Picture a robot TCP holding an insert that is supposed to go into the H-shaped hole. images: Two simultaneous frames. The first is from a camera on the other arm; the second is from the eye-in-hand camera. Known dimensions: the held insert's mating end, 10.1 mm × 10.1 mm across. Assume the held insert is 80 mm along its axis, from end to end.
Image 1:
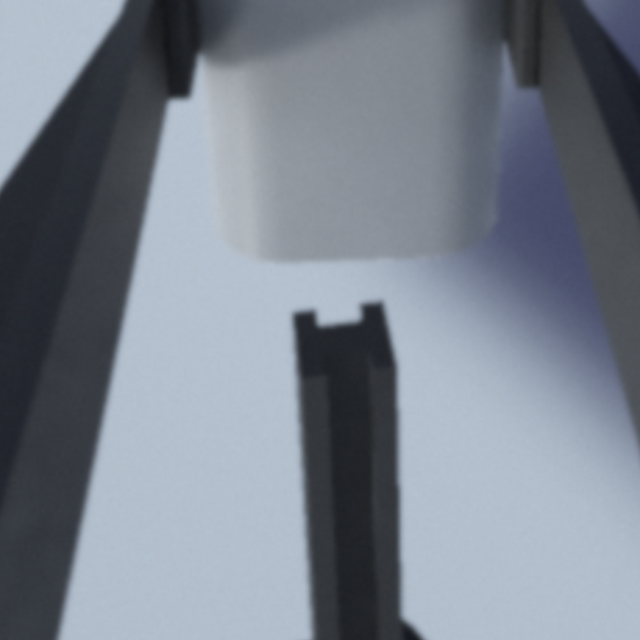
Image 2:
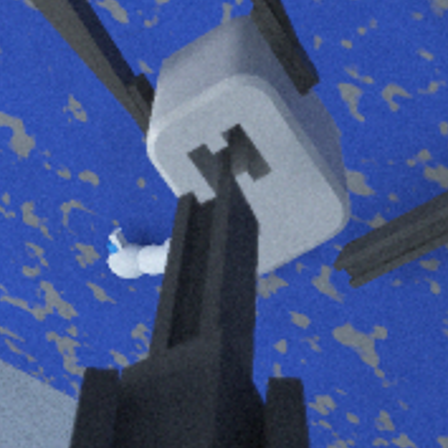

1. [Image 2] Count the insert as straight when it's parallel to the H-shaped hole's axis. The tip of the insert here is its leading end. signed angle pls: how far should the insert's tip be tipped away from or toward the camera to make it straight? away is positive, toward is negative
-3.1°

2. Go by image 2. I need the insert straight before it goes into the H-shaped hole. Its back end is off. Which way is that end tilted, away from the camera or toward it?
Toward the camera.

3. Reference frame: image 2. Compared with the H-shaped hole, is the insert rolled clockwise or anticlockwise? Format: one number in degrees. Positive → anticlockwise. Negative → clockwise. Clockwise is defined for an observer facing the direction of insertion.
-6.5

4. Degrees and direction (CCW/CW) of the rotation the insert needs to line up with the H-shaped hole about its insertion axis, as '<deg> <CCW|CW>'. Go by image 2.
6.5 CCW

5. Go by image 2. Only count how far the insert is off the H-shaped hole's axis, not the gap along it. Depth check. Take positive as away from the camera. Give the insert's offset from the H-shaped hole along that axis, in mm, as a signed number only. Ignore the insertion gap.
-1.0

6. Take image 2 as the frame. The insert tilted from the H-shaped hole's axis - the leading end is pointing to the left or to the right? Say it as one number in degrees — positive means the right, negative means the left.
1.5
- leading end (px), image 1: (343, 338)
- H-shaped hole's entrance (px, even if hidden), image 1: (345, 175)
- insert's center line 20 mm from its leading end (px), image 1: (348, 473)
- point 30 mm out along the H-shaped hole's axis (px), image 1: (351, 385)
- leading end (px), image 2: (219, 209)
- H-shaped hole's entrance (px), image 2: (229, 162)
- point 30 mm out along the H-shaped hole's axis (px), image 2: (226, 241)
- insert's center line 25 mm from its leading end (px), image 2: (211, 278)
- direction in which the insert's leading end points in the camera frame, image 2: [0.08, -0.28, 0.96]
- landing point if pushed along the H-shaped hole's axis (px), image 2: (221, 157)
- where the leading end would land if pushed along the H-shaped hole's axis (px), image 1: (339, 186)
